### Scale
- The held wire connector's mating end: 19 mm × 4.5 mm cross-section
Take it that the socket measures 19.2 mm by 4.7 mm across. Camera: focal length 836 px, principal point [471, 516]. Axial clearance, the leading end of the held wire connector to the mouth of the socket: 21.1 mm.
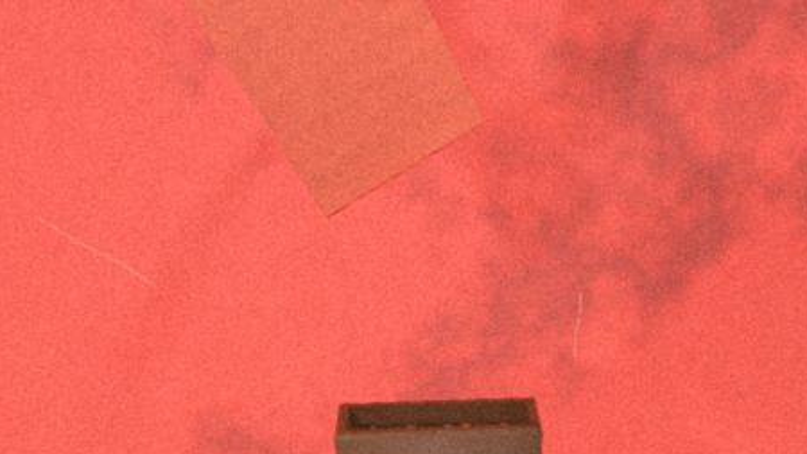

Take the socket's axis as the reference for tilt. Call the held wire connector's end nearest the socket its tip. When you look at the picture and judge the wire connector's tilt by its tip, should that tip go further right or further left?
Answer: The tip should go further left.

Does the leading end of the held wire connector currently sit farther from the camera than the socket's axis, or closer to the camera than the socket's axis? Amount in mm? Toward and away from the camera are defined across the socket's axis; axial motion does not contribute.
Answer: Farther, 14.8 mm

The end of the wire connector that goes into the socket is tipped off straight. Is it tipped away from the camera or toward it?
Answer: toward
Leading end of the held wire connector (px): [404, 167]
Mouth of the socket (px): [438, 415]
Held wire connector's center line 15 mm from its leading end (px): [321, 22]
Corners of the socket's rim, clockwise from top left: [348, 406], [525, 400], [530, 423], [345, 430]
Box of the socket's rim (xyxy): [345, 400, 530, 430]
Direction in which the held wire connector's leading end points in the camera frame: [0.48, 0.70, 0.53]
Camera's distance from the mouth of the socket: 8.9 cm
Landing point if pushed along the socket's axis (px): [414, 351]
